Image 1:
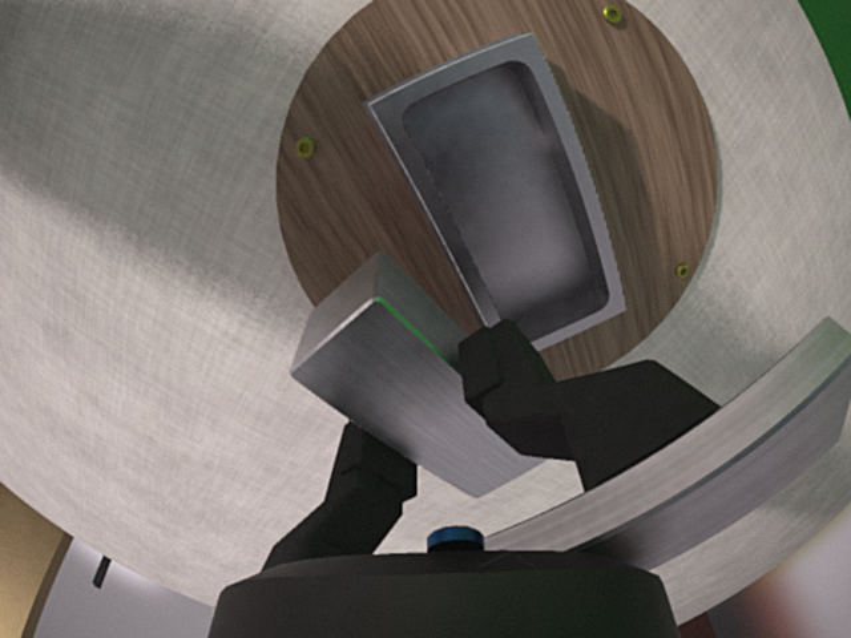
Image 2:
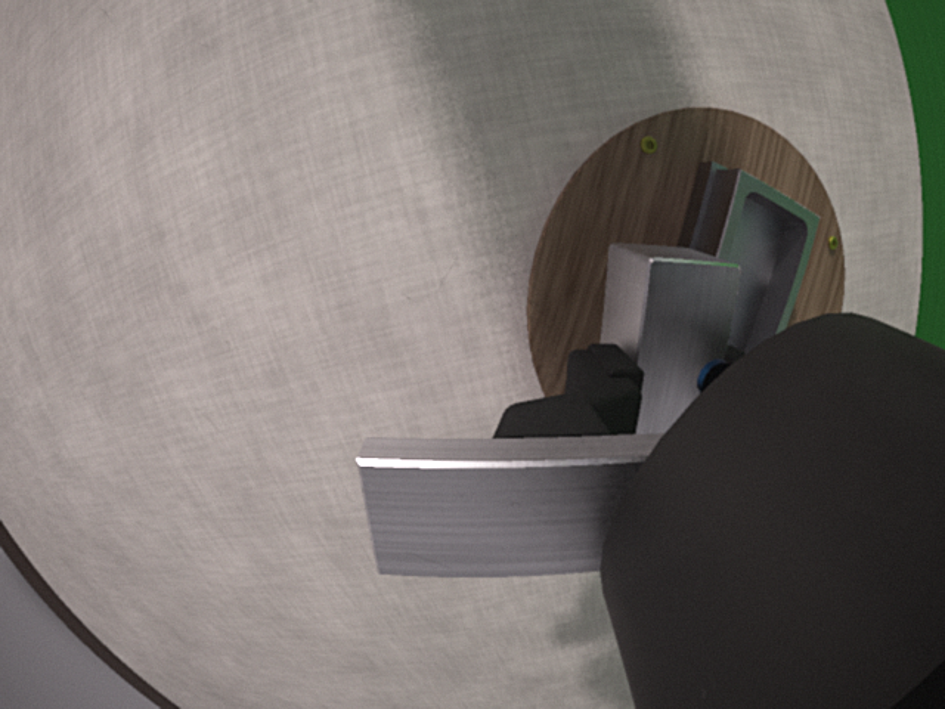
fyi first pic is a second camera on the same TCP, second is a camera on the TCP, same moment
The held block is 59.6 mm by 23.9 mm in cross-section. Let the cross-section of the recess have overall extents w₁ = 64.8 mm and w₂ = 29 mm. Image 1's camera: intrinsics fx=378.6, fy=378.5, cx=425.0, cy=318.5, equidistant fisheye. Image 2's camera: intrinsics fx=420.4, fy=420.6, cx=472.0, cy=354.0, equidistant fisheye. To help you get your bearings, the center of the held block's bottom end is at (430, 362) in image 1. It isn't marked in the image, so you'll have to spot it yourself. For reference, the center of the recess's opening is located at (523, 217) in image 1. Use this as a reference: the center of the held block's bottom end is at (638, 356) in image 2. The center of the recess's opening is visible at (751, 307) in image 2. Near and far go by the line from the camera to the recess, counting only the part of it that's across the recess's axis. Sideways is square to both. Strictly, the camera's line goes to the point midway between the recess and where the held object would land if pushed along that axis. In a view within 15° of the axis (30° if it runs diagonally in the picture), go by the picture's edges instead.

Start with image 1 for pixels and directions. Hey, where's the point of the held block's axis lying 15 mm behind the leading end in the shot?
(436, 404)
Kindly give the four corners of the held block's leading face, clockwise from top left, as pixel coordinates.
(310, 315), (381, 250), (527, 398), (464, 438)
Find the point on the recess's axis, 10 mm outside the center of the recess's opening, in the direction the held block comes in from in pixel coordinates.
(537, 230)
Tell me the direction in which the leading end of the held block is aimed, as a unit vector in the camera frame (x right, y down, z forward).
[-0.07, -0.51, 0.86]
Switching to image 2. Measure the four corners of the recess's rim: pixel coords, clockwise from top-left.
(747, 187), (810, 224), (743, 410), (677, 395)
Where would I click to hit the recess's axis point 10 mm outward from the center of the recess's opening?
(771, 316)
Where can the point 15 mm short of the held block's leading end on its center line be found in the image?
(663, 380)
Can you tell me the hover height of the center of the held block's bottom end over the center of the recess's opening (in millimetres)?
3.8
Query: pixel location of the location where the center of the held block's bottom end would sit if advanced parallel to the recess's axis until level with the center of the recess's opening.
(633, 351)
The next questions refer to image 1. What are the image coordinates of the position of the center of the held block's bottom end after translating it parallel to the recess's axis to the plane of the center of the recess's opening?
(429, 353)
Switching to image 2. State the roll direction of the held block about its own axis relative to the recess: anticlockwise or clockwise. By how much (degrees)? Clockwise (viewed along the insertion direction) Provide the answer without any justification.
14° anticlockwise
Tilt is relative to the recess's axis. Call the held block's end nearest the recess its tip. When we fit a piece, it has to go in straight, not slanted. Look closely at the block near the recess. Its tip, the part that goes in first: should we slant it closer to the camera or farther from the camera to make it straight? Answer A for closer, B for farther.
B
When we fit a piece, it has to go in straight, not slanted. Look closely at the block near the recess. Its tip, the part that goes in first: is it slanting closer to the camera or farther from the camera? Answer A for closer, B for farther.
A
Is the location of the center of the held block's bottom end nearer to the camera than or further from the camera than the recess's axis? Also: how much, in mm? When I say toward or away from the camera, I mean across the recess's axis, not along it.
29.3 mm nearer
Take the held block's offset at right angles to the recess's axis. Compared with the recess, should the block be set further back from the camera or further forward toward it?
Further back
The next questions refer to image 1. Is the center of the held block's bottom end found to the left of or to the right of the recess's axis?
Left
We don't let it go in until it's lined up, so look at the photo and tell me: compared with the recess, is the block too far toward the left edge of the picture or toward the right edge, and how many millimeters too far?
Toward the left edge, 31.5 mm
